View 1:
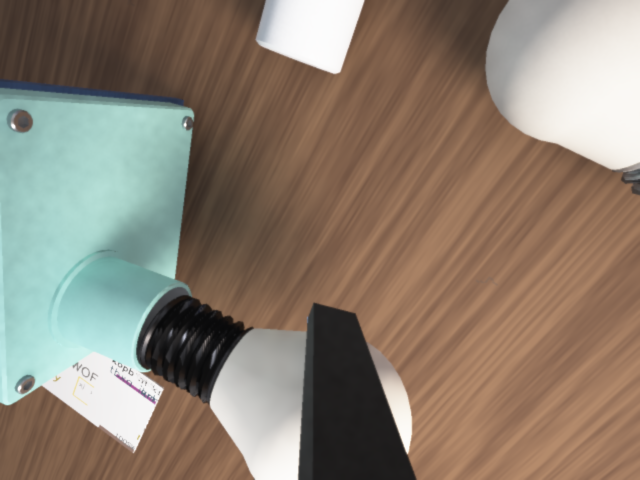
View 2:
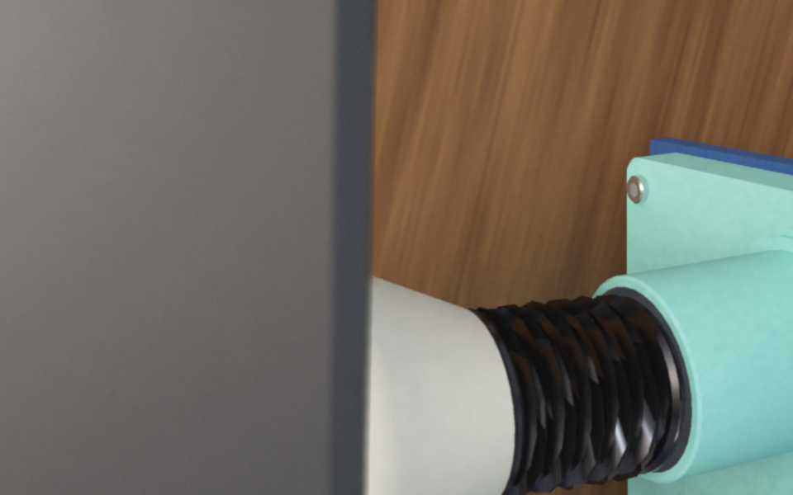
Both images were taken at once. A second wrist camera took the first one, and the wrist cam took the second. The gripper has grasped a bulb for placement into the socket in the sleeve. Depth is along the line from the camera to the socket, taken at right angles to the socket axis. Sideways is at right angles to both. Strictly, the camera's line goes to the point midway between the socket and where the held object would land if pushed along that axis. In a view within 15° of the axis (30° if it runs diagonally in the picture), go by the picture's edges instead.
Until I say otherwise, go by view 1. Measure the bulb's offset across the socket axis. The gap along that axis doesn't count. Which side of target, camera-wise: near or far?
Near.
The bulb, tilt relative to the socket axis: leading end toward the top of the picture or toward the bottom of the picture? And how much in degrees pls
Up, 6°
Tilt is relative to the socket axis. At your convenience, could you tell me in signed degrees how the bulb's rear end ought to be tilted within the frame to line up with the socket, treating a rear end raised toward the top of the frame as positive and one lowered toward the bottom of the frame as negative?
+6°
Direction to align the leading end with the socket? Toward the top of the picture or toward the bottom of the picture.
Up
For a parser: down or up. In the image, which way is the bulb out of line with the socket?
down
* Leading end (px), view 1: x=167, y=329
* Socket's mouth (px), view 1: x=165, y=326
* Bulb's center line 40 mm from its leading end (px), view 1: x=276, y=390
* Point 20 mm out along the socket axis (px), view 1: x=220, y=348
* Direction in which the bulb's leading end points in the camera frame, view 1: [-0.89, -0.39, 0.22]
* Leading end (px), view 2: x=630, y=383
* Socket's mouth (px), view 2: x=634, y=378
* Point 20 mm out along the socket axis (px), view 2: x=507, y=405
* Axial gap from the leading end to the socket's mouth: 1.4 mm
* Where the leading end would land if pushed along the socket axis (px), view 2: x=638, y=381
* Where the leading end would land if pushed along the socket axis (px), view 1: x=163, y=328
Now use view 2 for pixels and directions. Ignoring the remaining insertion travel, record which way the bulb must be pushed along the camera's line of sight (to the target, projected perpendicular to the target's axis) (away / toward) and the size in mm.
Away, 1.0 mm
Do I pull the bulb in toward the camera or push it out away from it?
Push it out away from the camera, 1.0 mm.
